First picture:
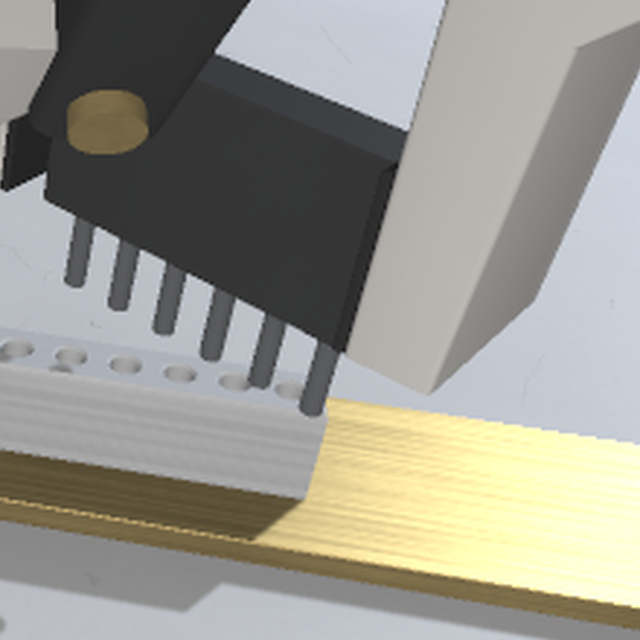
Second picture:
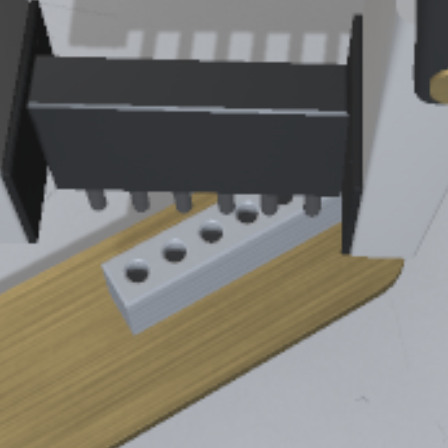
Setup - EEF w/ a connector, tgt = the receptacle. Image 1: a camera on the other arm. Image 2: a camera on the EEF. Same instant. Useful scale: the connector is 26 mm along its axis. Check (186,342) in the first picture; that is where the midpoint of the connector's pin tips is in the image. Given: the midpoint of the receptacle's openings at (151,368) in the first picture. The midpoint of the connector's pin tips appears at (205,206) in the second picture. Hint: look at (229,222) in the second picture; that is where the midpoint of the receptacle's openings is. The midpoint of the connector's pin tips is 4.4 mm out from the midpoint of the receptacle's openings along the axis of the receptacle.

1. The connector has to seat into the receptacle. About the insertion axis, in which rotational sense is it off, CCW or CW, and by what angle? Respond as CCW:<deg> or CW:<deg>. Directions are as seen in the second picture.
CW:33

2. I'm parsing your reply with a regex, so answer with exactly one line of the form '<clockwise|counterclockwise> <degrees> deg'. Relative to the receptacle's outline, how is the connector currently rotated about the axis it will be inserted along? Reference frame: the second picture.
clockwise 33 deg

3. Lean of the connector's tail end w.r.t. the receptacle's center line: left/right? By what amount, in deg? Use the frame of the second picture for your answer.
Left, 1 degree

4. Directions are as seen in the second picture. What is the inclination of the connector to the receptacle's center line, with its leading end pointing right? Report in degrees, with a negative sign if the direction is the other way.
+1
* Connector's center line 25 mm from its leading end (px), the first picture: (243,97)
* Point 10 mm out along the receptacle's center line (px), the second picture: (228,184)
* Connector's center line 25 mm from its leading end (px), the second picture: (190,91)
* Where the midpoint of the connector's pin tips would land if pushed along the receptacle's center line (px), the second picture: (206,222)
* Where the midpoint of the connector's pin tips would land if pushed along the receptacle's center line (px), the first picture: (177,380)
